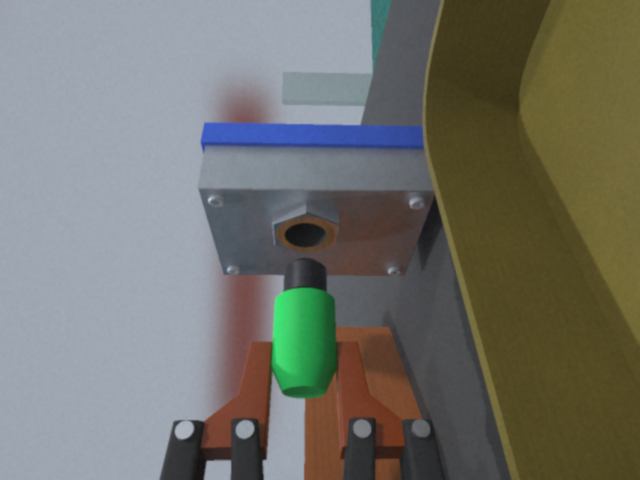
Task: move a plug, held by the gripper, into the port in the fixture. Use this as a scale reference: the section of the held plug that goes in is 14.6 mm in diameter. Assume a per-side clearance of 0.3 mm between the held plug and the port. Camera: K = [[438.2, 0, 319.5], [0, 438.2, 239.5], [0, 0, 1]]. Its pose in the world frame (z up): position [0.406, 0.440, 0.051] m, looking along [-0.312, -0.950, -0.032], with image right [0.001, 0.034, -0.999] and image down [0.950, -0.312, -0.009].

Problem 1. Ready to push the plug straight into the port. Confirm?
Yes. It's lined up and straight, so slide it straight in.

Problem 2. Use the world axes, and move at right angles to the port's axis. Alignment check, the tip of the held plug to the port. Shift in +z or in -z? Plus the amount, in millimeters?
+z, 0.1 mm

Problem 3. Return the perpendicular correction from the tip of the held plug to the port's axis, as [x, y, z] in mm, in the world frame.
[-0.1, 0.2, 0.1]

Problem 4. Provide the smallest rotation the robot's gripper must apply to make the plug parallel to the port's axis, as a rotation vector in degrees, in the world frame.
[0, 0, 0]

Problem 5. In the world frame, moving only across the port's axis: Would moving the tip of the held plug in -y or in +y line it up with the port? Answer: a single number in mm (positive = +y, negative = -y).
0.2

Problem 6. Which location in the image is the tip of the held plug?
x=305, y=265

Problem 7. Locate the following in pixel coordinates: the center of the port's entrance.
x=305, y=235

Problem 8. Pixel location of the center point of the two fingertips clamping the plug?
x=304, y=349

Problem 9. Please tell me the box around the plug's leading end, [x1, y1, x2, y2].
[290, 257, 320, 273]

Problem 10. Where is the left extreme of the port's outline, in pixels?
x=284, y=235

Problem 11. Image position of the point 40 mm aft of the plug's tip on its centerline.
x=304, y=382

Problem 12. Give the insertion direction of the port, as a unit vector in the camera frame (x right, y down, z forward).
[-0.01, -0.82, 0.57]

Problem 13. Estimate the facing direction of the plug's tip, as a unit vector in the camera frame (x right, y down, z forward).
[-0.01, -0.82, 0.57]

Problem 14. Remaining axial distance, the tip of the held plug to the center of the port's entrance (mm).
12.5 mm

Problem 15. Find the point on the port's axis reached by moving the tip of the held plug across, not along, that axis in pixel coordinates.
x=305, y=265

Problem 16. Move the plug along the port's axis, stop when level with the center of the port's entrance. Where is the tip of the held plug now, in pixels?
x=305, y=235

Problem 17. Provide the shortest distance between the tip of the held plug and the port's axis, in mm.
0.2 mm
